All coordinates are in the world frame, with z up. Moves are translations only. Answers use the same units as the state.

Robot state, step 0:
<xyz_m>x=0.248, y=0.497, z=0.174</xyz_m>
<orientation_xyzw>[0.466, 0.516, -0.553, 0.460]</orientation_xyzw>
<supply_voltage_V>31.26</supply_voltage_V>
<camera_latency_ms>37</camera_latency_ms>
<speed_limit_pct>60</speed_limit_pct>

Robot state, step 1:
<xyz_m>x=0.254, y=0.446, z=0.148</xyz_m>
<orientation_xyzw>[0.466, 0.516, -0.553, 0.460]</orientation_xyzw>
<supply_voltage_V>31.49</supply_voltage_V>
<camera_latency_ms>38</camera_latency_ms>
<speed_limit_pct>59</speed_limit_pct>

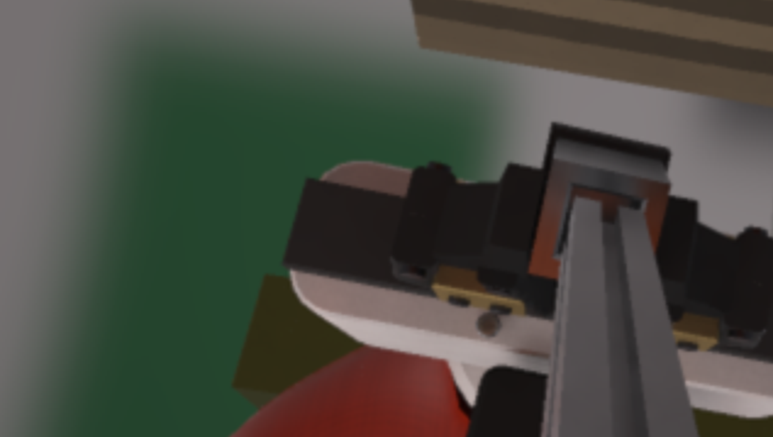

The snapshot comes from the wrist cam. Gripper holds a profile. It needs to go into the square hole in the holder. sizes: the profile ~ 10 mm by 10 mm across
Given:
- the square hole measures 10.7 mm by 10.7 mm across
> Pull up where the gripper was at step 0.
x=0.248, y=0.497, z=0.174

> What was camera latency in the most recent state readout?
38 ms
